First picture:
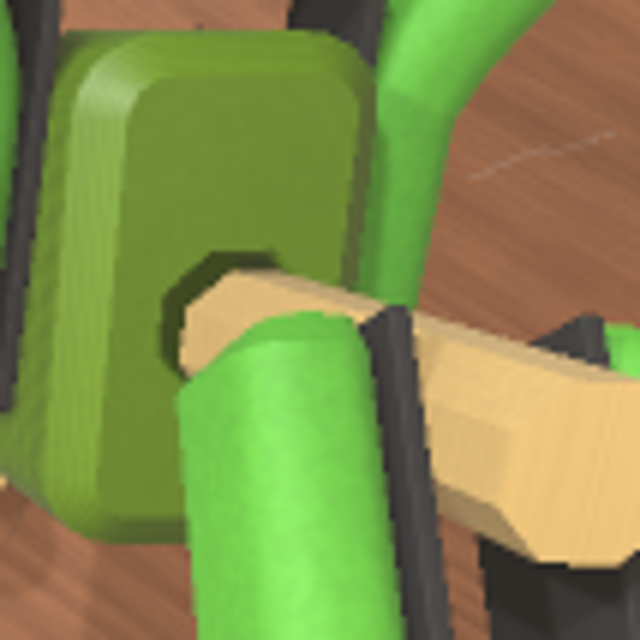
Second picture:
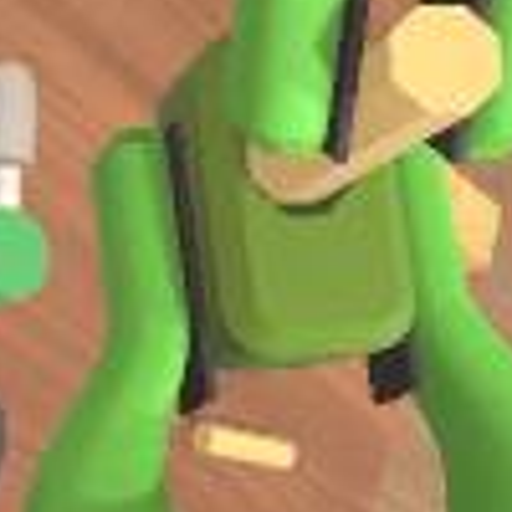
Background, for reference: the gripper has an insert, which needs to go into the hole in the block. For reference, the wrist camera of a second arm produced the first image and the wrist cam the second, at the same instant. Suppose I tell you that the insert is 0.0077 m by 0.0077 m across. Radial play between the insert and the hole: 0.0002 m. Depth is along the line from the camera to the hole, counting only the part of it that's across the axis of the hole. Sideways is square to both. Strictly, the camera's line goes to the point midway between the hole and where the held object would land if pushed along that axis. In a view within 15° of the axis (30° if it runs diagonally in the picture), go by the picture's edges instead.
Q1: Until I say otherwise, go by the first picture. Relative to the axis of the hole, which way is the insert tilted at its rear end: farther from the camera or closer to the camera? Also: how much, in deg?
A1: 0°
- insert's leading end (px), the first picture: [248, 338]
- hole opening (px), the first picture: [235, 325]
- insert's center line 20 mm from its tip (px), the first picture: [445, 414]
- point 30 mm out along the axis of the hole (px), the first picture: [563, 449]
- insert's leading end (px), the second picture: [291, 160]
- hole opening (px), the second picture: [301, 168]
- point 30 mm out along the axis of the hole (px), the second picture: [451, 72]
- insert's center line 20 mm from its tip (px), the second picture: [381, 100]
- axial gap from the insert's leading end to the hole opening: 0 mm
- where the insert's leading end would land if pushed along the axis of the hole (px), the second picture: [291, 160]
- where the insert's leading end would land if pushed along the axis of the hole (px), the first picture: [247, 338]
